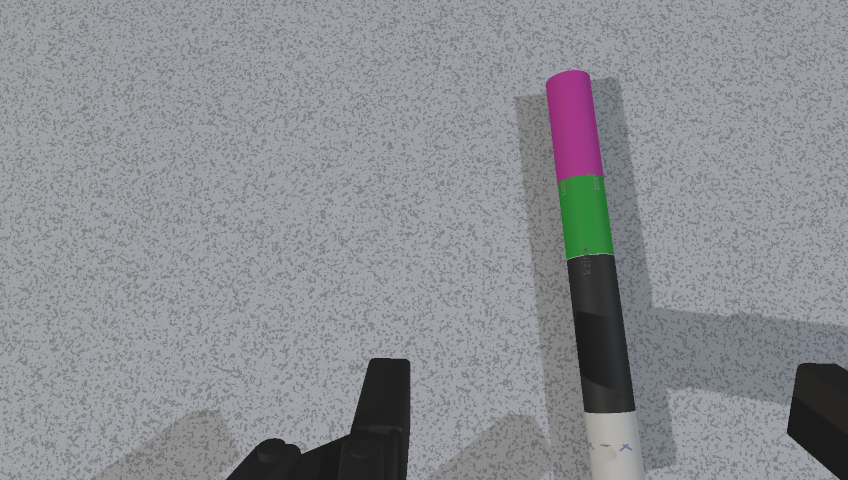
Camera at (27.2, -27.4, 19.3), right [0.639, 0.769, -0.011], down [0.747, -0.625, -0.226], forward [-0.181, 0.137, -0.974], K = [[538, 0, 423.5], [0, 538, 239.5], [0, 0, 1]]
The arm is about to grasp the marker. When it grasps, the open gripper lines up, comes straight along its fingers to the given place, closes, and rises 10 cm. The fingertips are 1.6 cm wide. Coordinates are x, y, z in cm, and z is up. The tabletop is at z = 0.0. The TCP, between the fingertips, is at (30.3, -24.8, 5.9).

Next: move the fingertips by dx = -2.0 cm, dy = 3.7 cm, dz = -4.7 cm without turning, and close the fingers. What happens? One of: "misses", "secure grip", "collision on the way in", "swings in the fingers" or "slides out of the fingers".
secure grip

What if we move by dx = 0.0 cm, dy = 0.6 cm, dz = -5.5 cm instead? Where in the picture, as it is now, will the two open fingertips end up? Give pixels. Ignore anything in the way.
(429, 374) and (695, 378)
